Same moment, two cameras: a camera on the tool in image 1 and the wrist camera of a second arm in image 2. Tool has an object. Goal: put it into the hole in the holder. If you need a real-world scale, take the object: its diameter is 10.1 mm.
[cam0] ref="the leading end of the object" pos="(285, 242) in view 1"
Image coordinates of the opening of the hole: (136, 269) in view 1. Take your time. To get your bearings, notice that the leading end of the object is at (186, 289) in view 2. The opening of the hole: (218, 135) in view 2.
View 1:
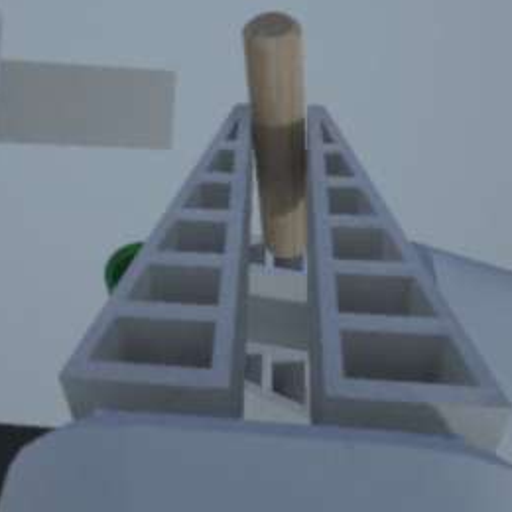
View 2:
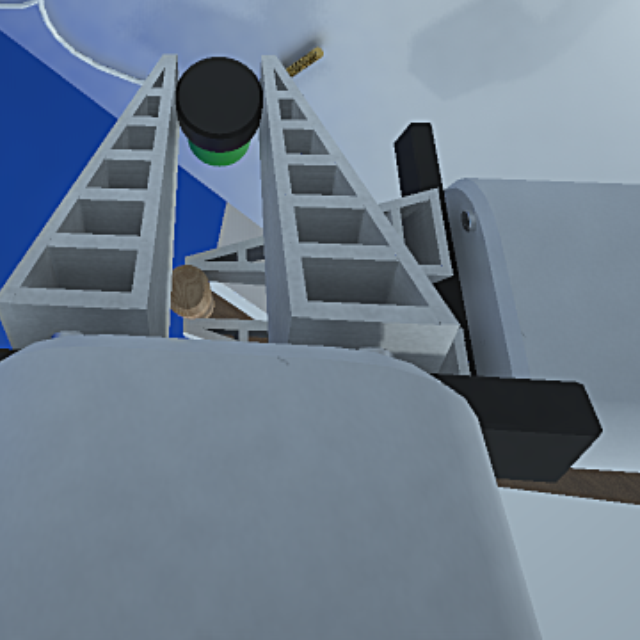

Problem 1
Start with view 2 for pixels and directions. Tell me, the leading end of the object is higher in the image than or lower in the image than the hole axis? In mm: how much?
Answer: Lower, 32 mm
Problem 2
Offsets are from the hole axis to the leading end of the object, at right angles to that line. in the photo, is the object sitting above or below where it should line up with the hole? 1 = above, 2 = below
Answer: 2
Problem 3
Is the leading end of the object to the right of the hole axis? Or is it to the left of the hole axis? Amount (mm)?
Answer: Left, 8 mm
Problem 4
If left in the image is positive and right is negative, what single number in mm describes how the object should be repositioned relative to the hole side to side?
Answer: -8 mm
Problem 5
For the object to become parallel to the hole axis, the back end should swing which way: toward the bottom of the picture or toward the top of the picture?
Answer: Down
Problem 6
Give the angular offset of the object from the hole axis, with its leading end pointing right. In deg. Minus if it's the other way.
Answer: -1
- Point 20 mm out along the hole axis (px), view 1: (125, 211)
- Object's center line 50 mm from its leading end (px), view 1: (274, 70)
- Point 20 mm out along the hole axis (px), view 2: (218, 161)
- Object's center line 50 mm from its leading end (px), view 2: (195, 301)
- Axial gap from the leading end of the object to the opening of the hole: 3 mm
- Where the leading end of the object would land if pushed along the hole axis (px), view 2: (186, 288)
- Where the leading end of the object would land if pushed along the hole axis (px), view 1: (285, 250)
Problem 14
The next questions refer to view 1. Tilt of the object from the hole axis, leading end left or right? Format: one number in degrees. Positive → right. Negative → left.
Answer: 3
